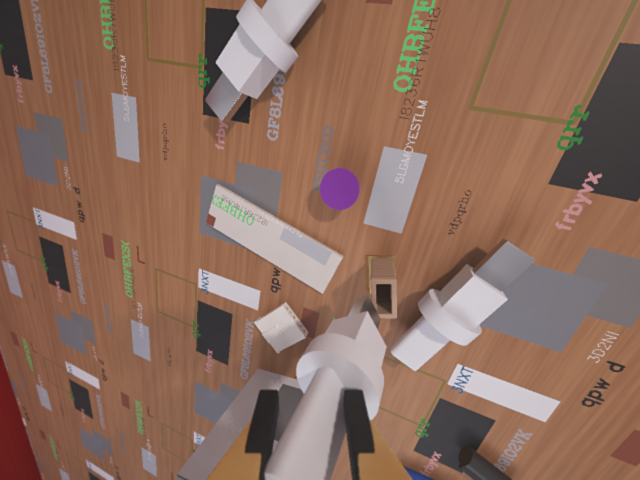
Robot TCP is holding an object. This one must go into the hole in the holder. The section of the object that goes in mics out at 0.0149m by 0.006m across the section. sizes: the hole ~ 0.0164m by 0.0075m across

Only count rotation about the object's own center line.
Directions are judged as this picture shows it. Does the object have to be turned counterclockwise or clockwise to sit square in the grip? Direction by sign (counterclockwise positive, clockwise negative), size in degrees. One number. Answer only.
-31

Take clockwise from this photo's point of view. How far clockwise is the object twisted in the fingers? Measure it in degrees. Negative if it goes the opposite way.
-31

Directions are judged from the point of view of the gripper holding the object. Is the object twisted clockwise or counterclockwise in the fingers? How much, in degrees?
counterclockwise, 31°
